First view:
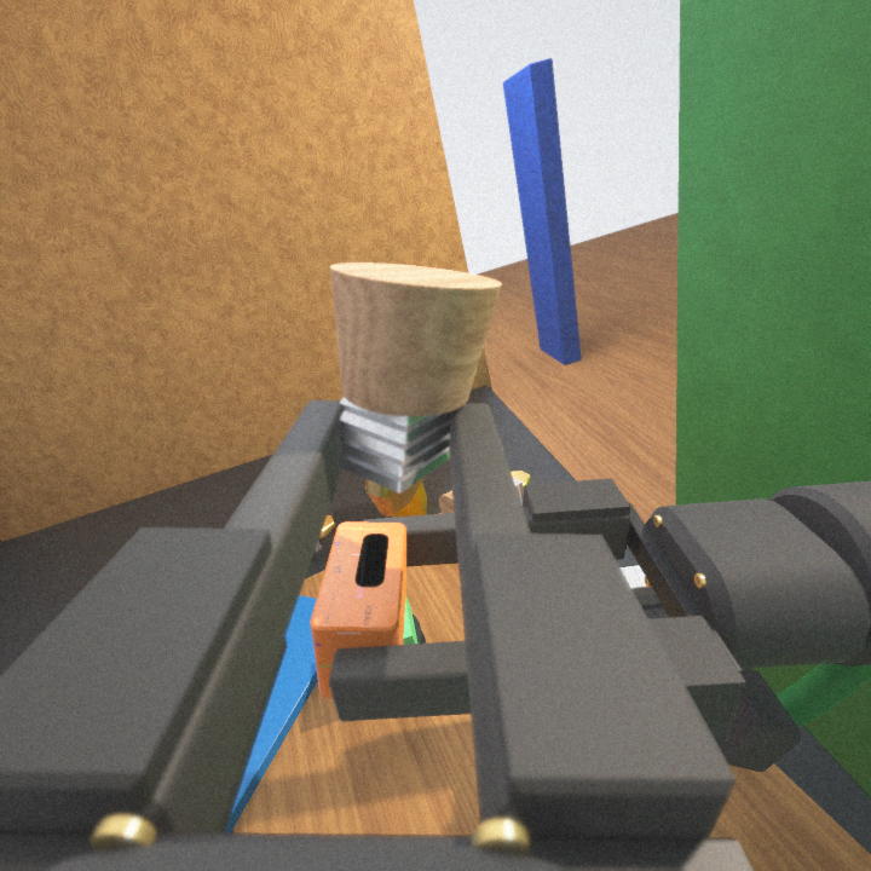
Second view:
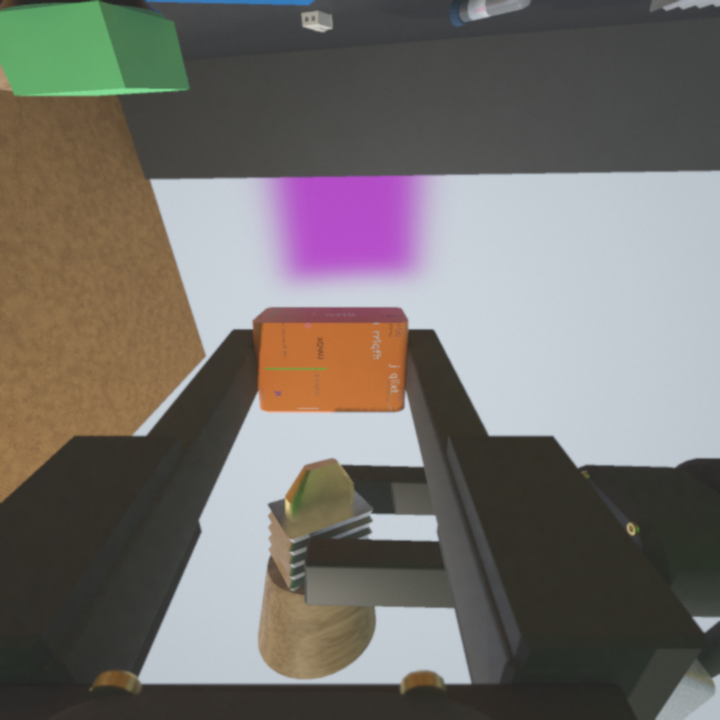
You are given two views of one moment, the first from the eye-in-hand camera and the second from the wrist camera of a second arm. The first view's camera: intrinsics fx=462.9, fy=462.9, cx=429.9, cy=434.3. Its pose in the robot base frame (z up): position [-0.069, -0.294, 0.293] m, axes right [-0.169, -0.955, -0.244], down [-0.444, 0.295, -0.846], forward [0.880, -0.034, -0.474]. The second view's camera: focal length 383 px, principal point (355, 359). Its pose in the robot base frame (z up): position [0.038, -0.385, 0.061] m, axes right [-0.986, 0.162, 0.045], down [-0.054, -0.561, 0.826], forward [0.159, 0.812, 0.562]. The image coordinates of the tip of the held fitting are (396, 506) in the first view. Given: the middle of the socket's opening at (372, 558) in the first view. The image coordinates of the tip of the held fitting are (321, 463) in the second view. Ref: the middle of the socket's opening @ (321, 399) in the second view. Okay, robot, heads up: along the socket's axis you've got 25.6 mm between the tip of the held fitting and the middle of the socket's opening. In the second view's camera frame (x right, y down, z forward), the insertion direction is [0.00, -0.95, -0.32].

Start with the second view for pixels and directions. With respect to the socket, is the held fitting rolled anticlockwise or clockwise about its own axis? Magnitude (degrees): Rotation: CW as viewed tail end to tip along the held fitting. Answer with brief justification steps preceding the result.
Across its tip, its midline runs from (304, 468) to (336, 459)
Matched to the socket, that would run from (303, 463) to (338, 464)
So it's rolled about 31° clockwise
=> 31° clockwise

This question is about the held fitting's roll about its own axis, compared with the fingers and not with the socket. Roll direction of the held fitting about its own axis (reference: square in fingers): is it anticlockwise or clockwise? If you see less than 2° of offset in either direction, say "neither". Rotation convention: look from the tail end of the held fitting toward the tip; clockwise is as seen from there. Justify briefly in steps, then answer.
Across its tip, its midline runs from (304, 468) to (336, 459)
Square in the fingers, that would run from (303, 463) to (338, 464)
So it's rolled about 31° clockwise
=> clockwise

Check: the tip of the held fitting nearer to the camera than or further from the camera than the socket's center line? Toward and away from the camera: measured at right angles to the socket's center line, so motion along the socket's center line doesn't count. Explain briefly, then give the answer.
The second view: tip at (321, 463), socket at (321, 399)
The first view: tip at (396, 506), socket at (372, 558)
Let g be the gap along the axis, d the offset away from the second view's camera, and s the offset to the right in the second view
s ≈ -1.2 mm
In the second view it looks 27.2 mm out along the axis: 0.91 g - 0.42 d = 27.2
In the first view it looks 9.6 mm across the axis (right is positive): -0.97 d - 0.24 s = 9.6
Solving: g = 25.5 mm, d = -9.6 mm
=> nearer

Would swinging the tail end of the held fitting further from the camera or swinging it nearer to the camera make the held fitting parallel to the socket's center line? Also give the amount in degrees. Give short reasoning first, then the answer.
Tip at (321, 463)
50 mm back along its center line: (319, 562)
If it were straight, that would be at (324, 555)
The difference has a component of 7.9 px nearer to the camera
At about 1.75 px/mm, that's 7.9 / 1.75 = 4.5 mm
Its tail end leans asin(4.5 / 50) = 5° that way, so its tip points further from the camera
=> 5° further

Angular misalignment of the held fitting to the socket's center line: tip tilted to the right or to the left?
right

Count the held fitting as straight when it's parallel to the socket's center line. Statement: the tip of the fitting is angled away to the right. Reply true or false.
true

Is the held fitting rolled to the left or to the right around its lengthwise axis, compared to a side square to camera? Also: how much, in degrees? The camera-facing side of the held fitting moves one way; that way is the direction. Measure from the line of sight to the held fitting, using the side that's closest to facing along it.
27° right

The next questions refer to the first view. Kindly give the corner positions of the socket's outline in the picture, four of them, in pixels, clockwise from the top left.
(364, 533), (389, 533), (383, 587), (353, 587)

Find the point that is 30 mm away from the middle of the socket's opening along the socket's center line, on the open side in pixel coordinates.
(370, 496)

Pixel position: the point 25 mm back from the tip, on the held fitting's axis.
(402, 447)

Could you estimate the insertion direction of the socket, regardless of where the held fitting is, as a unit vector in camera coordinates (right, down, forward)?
[-0.02, 0.89, 0.45]

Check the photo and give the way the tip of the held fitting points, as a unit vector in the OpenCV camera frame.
[-0.11, 0.90, 0.41]

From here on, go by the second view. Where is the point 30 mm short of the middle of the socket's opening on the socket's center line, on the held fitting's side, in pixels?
(323, 459)

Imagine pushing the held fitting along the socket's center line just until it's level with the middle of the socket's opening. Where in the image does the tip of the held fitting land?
(319, 410)

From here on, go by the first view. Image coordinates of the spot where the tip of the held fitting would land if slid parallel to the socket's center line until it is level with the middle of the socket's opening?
(396, 558)

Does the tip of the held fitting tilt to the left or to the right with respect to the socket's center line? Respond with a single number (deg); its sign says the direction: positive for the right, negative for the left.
-6

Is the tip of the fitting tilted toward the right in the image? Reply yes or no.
no
